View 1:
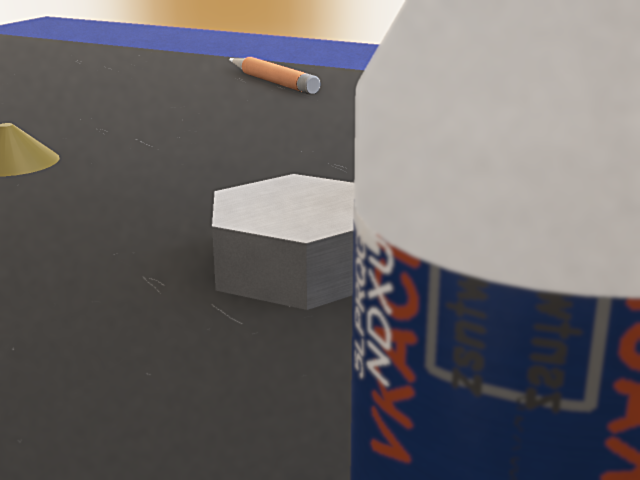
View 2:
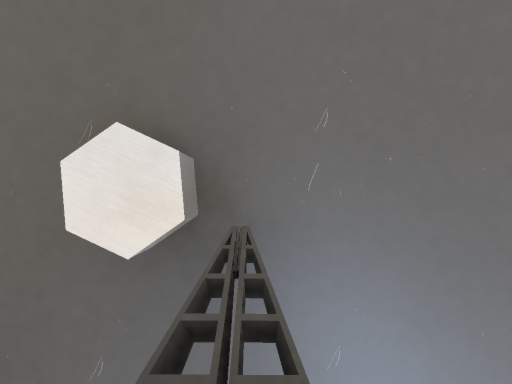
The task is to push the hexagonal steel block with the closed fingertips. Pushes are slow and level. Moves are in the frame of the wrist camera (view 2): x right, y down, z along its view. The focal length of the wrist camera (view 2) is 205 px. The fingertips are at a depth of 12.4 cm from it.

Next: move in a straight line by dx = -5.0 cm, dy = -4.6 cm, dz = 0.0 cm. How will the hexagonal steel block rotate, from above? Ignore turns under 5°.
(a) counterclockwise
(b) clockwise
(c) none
a

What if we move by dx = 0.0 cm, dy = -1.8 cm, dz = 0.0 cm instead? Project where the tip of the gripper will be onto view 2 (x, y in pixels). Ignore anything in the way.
(240, 200)
